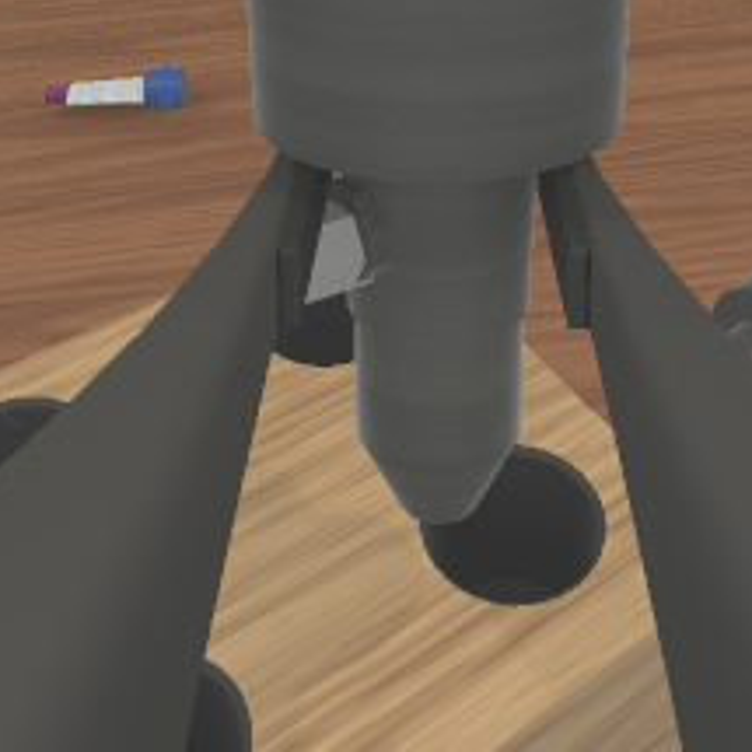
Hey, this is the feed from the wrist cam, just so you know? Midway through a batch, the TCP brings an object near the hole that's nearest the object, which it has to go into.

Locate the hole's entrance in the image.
(512, 519)
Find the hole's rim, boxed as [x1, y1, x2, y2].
[427, 450, 598, 598]
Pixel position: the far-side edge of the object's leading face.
(439, 473)
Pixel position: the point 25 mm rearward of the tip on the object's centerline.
(438, 298)
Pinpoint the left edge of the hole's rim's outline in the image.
(427, 519)
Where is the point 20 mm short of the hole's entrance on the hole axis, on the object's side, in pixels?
(513, 400)
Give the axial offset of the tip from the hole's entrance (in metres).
0.0103
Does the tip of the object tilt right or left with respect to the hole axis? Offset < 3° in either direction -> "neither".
neither
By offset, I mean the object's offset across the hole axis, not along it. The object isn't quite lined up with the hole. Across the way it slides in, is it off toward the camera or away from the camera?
toward
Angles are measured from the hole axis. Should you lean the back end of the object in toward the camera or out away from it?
toward
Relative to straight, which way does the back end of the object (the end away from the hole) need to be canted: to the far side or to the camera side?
Camera side
